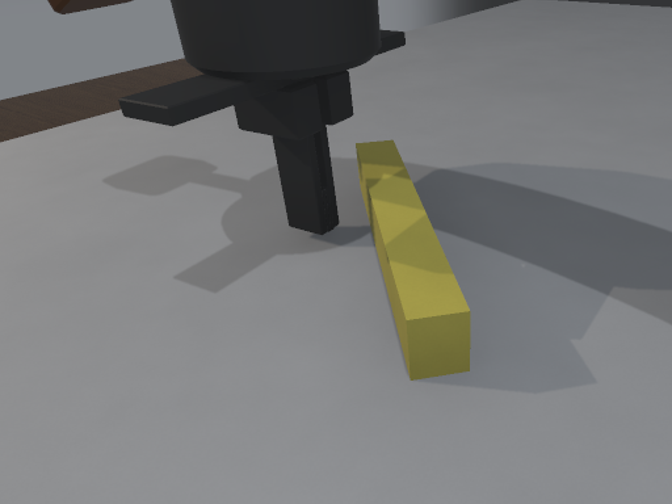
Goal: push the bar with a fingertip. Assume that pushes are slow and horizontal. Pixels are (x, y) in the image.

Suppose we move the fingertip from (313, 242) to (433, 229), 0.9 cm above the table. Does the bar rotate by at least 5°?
Yes
